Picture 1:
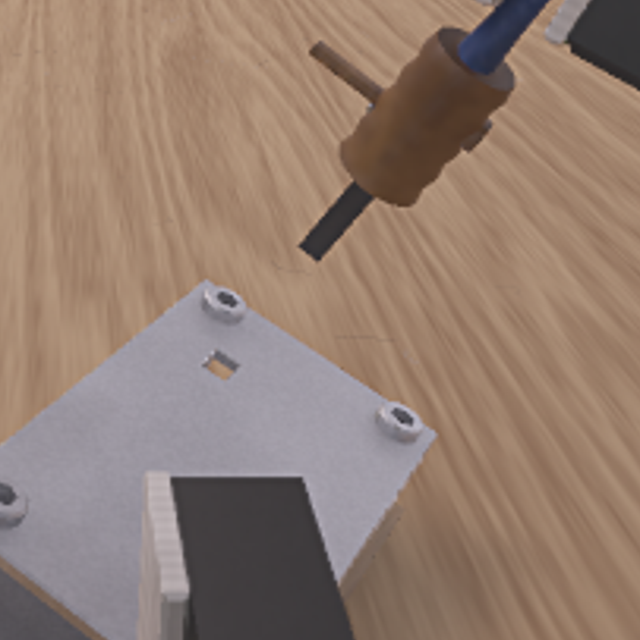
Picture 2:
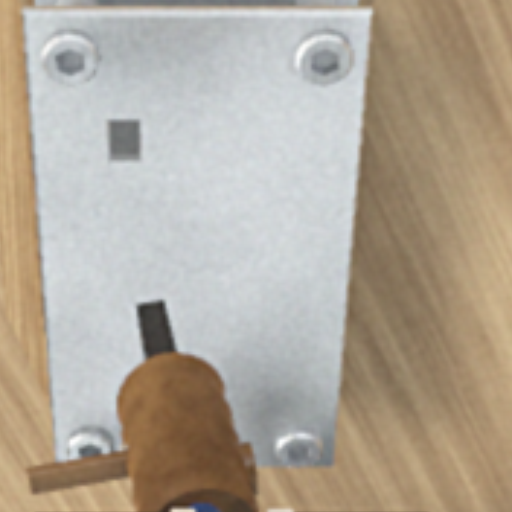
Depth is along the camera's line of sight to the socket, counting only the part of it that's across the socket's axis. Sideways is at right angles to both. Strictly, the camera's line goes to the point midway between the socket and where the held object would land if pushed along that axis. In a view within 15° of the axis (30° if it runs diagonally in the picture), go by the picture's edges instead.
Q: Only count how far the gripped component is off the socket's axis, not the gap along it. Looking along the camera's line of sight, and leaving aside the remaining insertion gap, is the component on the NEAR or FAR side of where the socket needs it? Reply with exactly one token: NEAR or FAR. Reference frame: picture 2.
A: FAR

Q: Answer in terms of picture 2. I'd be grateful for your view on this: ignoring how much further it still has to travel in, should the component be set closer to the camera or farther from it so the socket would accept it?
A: closer

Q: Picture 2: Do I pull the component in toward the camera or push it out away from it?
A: Pull it in toward the camera, 6.2 mm.

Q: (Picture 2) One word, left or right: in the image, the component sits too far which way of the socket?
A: right

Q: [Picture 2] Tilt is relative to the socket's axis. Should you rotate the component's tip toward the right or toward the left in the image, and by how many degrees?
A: Toward the right, 9.4°
